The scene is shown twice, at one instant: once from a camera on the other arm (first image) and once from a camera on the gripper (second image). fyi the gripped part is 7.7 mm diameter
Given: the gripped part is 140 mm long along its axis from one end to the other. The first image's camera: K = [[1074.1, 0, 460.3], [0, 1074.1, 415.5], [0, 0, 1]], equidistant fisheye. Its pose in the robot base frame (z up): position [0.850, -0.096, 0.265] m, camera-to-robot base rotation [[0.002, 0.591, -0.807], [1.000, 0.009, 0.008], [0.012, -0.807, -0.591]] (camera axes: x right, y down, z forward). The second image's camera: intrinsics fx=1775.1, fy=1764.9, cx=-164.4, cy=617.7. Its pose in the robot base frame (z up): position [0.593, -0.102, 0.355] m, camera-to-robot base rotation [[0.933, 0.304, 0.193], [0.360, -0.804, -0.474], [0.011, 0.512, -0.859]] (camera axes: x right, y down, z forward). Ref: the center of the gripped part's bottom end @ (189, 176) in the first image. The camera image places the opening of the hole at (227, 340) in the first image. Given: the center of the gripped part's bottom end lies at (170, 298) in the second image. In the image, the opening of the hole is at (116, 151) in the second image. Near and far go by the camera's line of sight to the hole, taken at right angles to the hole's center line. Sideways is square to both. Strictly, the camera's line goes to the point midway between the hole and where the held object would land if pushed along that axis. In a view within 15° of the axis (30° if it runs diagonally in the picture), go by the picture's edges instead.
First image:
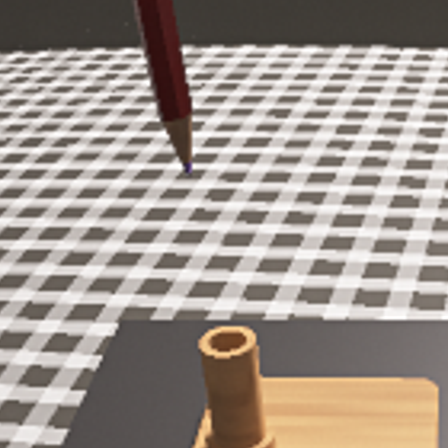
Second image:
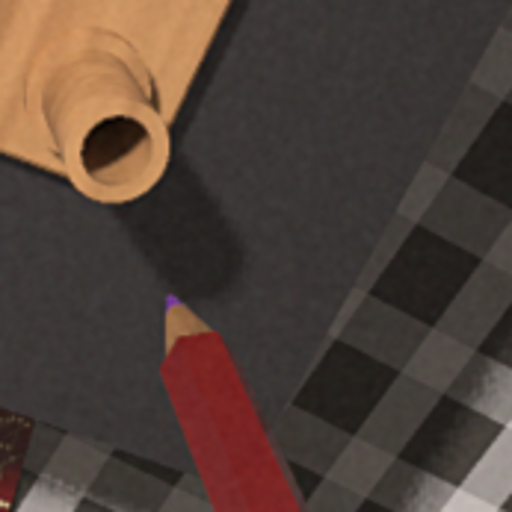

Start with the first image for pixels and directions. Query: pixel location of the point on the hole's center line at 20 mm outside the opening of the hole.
(217, 261)

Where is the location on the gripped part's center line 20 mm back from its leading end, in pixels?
(170, 87)

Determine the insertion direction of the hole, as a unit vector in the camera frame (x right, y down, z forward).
[-0.01, 0.81, 0.59]

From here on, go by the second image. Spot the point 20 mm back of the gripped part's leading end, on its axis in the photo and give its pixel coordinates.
(210, 392)

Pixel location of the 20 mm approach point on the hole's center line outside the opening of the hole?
(142, 201)

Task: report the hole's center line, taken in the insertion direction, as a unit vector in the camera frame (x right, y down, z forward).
[-0.01, -0.51, 0.86]

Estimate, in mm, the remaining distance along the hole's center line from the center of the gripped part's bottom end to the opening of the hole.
41 mm

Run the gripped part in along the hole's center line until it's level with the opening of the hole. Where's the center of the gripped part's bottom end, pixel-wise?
(114, 182)

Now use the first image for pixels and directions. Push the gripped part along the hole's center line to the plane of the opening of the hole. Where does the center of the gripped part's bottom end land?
(210, 344)

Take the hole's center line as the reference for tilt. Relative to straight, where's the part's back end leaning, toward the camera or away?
It's leaning toward the camera.

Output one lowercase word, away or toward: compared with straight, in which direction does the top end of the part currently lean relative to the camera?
toward

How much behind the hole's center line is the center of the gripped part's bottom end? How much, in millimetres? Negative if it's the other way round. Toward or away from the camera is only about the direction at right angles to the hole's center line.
0

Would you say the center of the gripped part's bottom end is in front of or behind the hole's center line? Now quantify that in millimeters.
0 mm

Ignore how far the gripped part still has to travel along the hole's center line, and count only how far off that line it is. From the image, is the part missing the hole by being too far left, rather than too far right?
Yes

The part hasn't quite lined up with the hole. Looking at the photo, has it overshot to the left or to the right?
It has overshot to the left.

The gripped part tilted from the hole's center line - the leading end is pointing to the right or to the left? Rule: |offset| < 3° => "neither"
right

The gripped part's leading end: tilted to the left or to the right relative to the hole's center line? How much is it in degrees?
5° right

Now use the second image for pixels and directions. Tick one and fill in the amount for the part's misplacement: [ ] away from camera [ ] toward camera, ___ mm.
Away from camera, 3 mm

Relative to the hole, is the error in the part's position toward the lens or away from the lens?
Away from the lens
